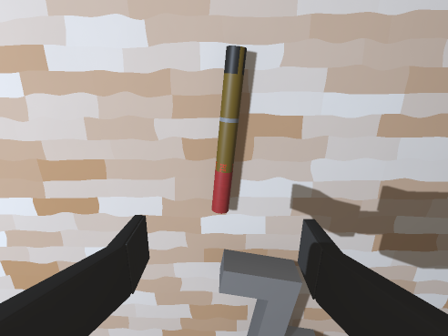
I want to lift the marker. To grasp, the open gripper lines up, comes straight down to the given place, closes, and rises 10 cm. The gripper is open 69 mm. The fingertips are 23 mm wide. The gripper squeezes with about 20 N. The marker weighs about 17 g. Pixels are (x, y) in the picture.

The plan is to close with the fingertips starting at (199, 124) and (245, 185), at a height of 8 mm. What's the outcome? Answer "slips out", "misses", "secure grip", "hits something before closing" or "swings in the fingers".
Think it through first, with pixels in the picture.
Way in: clear.
The fingers overlap it by 9 mm from their tips.
Width at the pads: 46 mm
Once gripped, the pads press on it head-on.
Weight: about 17 g
Center of mass: (227, 137), 21 mm horizontally from the middle of where it's gripped
The pads can hold that.
Answer: secure grip
